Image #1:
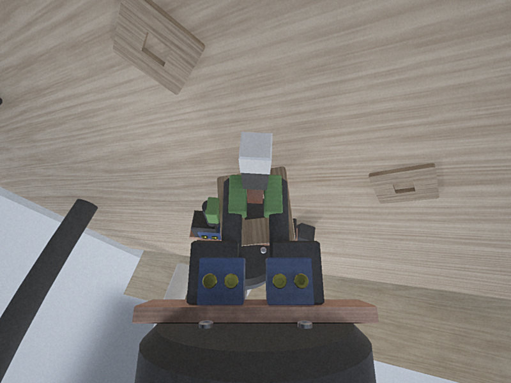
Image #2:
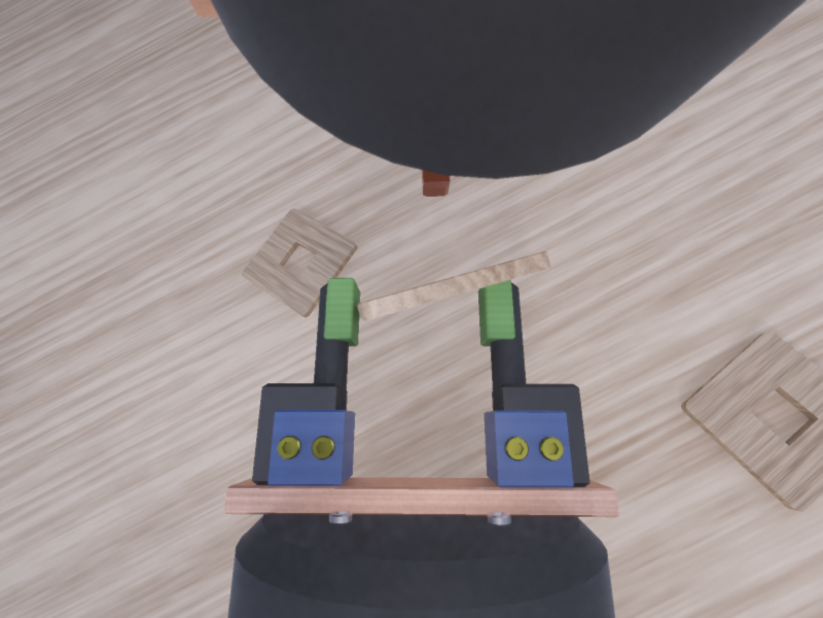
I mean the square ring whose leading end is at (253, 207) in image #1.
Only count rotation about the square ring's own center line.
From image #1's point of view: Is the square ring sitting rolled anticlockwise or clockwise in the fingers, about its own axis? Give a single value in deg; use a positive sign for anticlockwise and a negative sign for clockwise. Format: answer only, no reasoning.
+11

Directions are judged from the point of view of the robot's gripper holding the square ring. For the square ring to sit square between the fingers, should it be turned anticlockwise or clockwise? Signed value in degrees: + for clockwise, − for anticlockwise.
-11

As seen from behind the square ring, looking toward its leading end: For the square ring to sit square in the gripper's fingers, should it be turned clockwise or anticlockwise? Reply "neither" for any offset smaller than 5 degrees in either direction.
Anticlockwise
